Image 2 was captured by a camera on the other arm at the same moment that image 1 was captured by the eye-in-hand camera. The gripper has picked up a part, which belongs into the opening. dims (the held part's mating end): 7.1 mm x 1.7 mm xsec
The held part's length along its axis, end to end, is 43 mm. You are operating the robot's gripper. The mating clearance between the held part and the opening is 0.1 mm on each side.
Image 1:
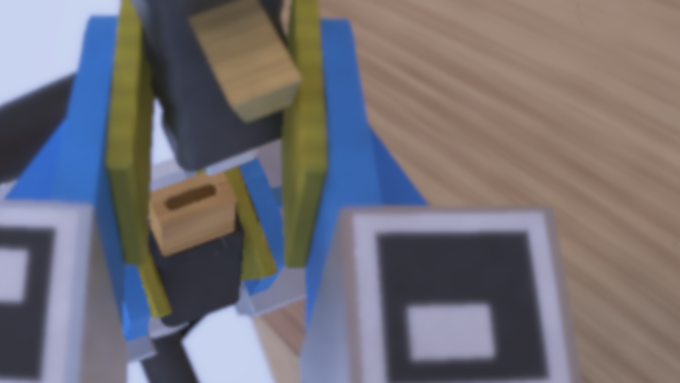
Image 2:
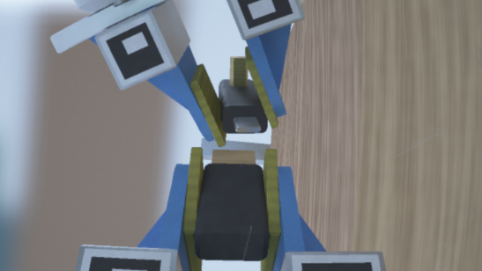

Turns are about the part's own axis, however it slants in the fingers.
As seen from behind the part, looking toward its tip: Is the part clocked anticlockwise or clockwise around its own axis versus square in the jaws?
Anticlockwise
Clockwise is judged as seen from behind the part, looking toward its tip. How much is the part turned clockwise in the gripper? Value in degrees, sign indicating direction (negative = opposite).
-22
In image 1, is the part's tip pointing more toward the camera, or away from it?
Away
